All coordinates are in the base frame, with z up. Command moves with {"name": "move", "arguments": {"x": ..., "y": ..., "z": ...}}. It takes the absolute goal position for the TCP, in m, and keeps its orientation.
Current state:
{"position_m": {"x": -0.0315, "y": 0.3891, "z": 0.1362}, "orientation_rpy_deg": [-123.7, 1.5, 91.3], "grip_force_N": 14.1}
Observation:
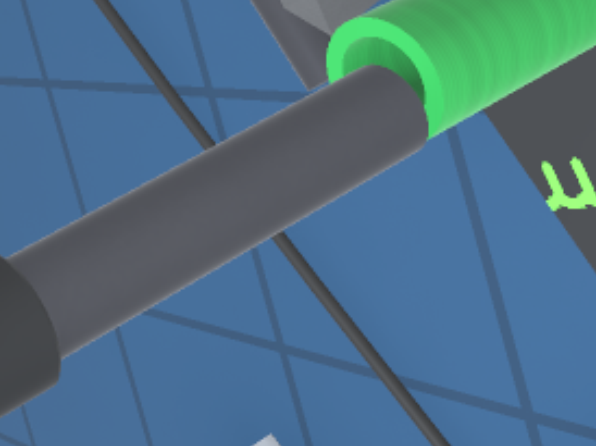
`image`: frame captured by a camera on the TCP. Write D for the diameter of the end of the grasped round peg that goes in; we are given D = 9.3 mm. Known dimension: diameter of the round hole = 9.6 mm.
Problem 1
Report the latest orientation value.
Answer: [-123.7, 1.5, 91.3]
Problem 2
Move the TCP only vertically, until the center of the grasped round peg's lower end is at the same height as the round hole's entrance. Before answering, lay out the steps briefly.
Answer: Now at {"x": -0.0315, "y": 0.3891, "z": 0.1362}
Move by {"x": 0.0000, "y": 0.0000, "z": -0.0026}
x: -0.0315 + 0.0000 = -0.0315
y: 0.3891 + 0.0000 = 0.3891
z: 0.1362 - 0.0026 = 0.1336
Final answer: {"name": "move", "arguments": {"x": -0.0315, "y": 0.3891, "z": 0.1336}}
